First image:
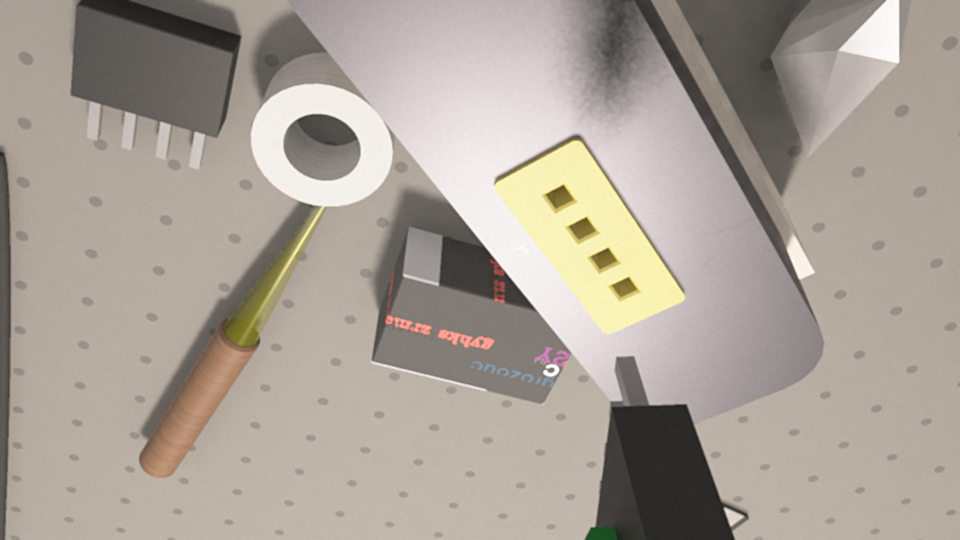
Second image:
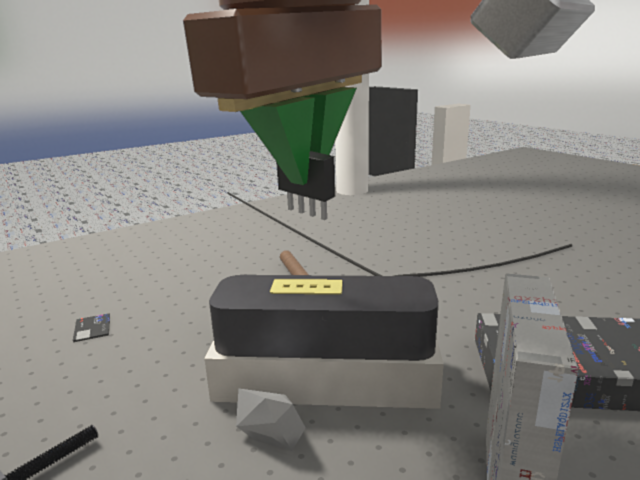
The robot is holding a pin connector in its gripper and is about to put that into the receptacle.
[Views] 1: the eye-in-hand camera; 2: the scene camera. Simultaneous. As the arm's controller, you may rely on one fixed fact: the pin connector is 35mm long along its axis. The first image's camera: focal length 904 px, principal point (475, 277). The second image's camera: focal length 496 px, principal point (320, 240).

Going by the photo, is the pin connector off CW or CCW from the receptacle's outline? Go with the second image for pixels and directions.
It's off 33.9° CW.

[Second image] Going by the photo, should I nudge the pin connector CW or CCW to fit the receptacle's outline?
Nudge it 33.9° CCW.

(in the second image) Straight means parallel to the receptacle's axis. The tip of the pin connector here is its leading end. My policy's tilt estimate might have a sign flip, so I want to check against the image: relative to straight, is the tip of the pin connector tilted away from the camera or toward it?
The tip is tilted away from the camera.

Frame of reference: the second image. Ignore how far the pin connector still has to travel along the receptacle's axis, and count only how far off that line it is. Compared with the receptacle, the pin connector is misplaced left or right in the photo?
Right

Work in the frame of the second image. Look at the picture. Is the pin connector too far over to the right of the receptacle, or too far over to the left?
right

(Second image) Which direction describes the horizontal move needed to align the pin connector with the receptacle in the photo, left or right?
Left
